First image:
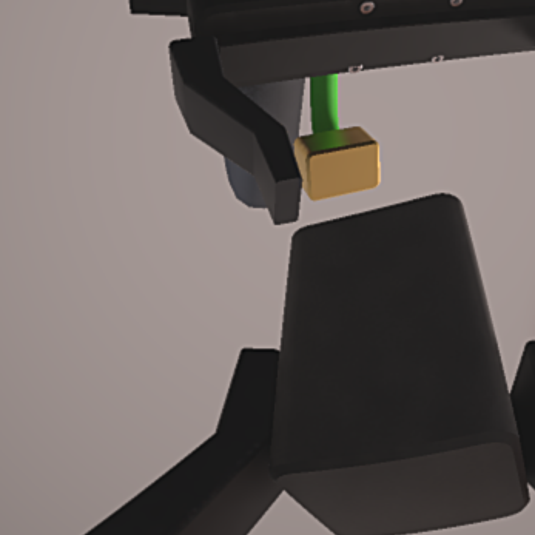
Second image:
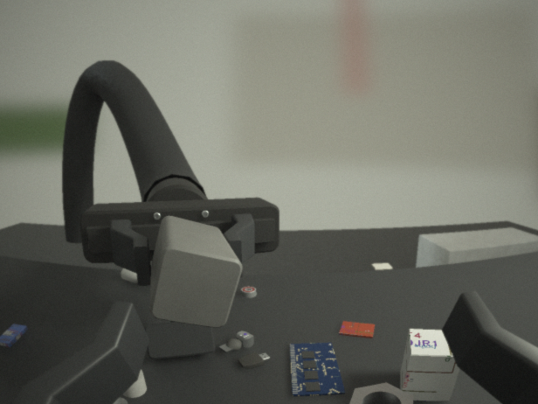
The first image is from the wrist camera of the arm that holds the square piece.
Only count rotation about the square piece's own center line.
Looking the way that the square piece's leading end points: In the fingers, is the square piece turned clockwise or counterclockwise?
Counterclockwise

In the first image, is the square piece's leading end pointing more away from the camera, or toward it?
Away

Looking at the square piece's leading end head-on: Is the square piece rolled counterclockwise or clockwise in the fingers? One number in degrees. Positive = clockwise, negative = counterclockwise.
17

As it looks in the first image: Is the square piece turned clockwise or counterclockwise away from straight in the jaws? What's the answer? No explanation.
Counterclockwise
